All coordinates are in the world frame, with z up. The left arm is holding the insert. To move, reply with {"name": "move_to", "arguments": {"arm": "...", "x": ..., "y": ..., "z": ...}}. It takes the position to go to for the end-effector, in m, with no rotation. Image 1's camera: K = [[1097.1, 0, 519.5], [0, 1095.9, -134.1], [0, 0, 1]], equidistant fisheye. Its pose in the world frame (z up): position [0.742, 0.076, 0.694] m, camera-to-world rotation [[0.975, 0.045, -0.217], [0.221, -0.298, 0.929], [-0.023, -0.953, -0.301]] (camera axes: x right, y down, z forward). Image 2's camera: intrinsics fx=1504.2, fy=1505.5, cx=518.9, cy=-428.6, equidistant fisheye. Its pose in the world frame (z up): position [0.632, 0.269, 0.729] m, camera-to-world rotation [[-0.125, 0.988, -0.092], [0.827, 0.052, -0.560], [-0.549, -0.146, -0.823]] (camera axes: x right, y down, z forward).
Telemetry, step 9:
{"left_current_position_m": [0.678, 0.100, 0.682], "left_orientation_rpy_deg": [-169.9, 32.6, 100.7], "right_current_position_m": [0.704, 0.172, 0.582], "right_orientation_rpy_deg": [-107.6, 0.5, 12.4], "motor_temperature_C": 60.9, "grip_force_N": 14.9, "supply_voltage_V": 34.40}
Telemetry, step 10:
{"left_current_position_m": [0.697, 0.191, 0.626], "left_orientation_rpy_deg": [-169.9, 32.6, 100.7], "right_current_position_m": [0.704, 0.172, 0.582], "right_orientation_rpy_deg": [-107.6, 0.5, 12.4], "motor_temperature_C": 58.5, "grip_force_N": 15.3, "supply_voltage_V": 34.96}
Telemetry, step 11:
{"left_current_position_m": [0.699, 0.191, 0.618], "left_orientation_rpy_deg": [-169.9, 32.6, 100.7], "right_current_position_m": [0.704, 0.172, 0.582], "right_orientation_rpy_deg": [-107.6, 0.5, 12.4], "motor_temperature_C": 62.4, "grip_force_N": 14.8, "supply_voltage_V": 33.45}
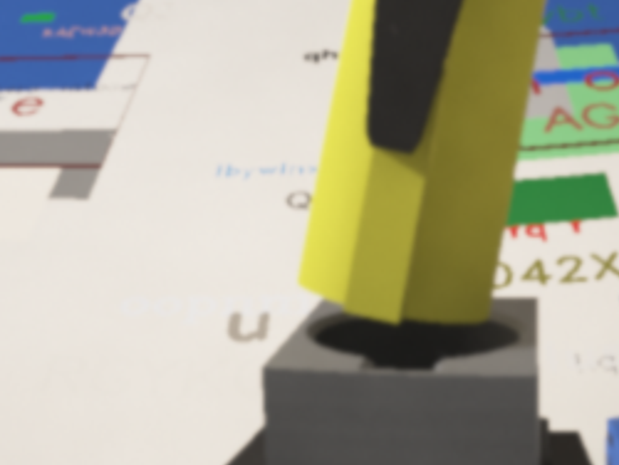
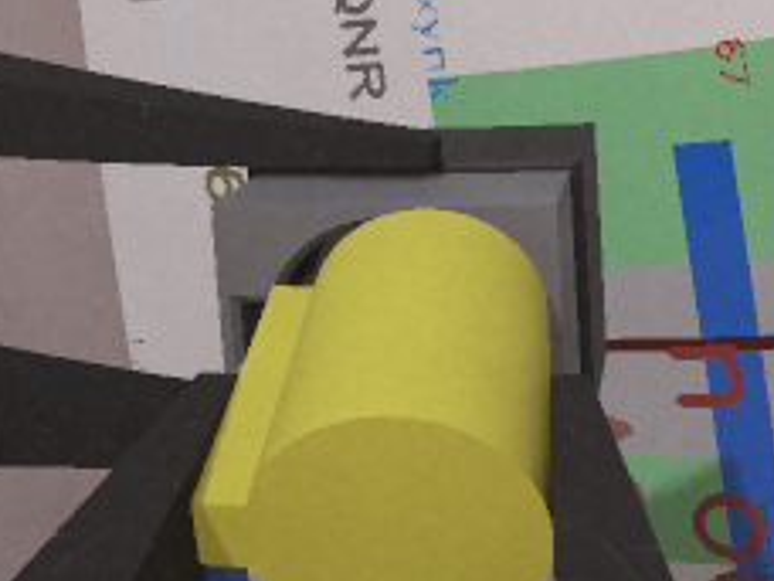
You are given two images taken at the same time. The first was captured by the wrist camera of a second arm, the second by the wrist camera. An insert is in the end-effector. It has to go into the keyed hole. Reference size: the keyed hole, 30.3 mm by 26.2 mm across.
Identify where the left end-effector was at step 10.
[0.697, 0.191, 0.626]
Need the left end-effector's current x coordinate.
0.699
